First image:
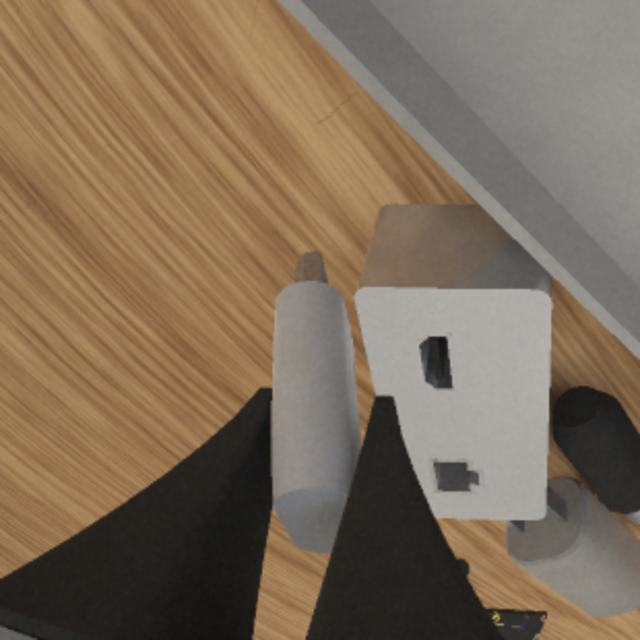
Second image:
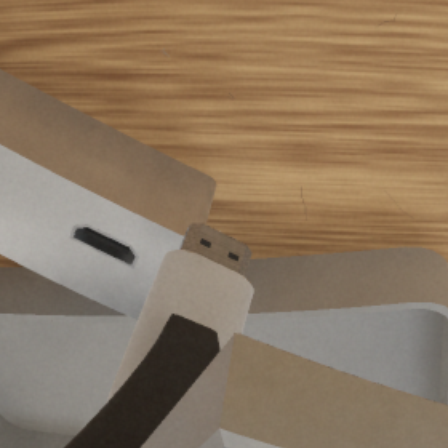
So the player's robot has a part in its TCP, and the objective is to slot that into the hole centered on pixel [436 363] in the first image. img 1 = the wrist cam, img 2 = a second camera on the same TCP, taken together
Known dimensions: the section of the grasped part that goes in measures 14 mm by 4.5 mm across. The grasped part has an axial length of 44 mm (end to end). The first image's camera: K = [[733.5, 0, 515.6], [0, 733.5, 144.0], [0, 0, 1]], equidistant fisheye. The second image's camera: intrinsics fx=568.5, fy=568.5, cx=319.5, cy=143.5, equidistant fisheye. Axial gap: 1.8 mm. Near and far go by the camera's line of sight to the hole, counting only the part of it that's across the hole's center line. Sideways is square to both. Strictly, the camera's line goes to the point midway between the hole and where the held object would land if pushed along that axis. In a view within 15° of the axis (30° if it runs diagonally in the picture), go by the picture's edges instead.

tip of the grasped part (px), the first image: [315, 282]
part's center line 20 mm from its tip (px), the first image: [316, 376]
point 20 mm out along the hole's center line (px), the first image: [424, 453]
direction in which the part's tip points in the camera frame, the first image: [-0.21, -0.54, 0.82]
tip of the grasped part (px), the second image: [221, 238]
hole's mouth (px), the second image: [105, 244]
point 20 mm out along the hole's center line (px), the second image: [75, 310]
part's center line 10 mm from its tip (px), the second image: [207, 278]
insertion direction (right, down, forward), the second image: [0.02, -0.53, 0.85]
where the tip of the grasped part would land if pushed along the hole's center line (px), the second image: [222, 232]
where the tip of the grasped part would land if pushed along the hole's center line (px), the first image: [317, 275]
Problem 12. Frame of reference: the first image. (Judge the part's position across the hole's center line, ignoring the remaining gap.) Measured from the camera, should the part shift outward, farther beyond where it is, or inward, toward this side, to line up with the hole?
Outward
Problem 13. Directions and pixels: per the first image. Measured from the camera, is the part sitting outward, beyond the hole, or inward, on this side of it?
Inward
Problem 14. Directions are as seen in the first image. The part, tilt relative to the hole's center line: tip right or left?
left
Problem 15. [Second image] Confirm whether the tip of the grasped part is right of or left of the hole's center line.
right
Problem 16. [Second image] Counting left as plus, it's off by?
-23.0 mm
